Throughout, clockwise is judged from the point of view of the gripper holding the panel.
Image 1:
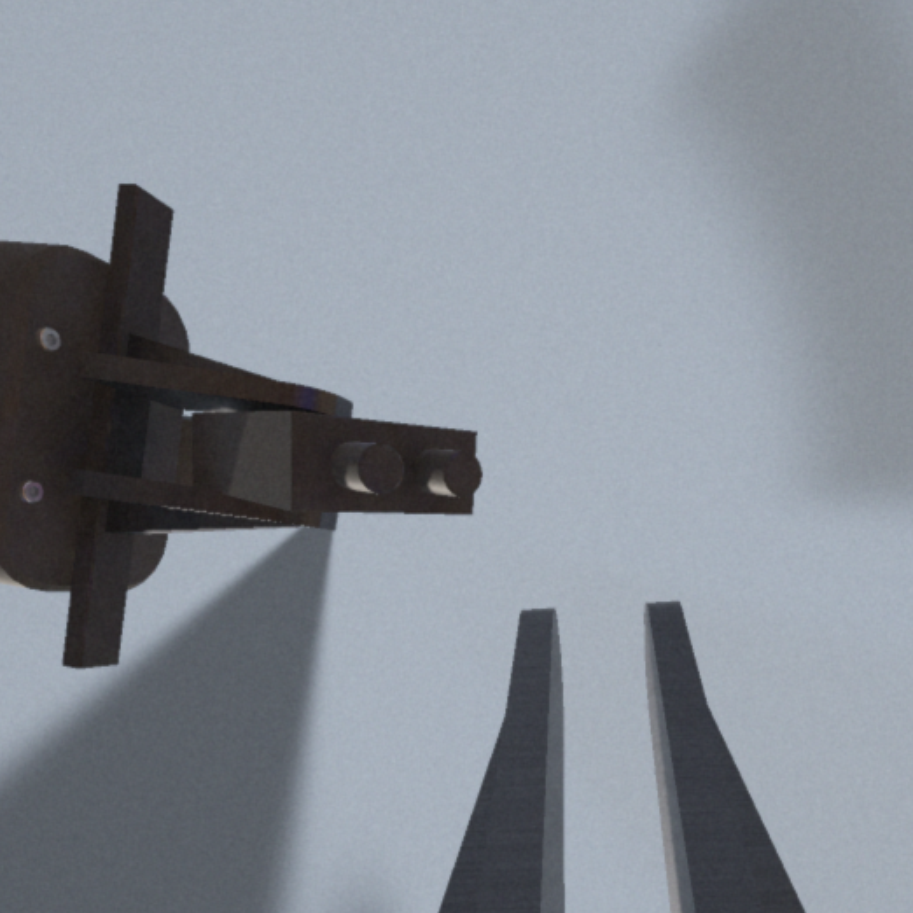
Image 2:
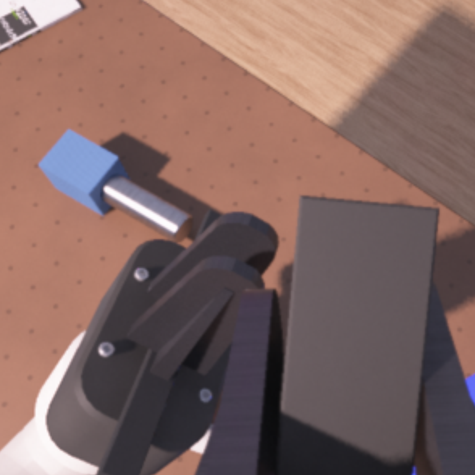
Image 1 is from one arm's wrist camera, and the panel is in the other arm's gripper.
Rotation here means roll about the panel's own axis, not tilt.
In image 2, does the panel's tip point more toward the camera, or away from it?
Away

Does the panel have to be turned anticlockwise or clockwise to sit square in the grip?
Anticlockwise

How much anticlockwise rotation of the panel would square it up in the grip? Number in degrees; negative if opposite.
8
